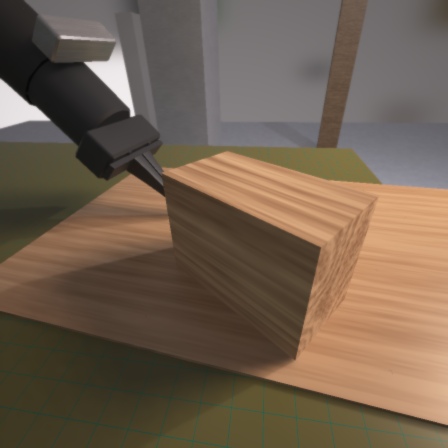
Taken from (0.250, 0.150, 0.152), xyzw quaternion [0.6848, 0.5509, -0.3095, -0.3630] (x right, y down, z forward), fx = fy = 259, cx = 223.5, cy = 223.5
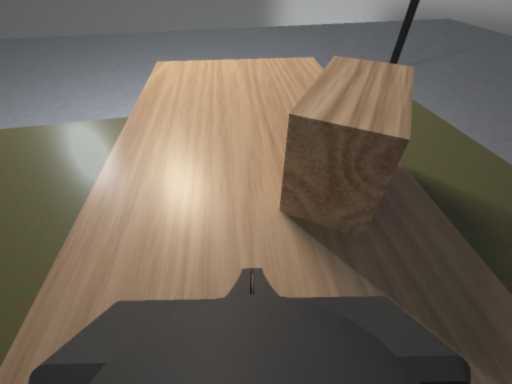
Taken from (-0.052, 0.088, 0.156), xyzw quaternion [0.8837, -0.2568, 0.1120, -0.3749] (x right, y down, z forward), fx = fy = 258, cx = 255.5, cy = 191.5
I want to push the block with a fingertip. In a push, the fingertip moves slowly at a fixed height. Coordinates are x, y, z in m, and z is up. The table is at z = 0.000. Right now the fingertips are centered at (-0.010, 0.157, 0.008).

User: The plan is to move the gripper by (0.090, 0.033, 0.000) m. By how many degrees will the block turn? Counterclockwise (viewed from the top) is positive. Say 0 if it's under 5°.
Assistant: 0

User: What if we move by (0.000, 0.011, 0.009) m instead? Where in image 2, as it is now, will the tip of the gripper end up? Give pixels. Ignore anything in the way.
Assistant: (242, 250)

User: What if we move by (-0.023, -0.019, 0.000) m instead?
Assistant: (234, 319)
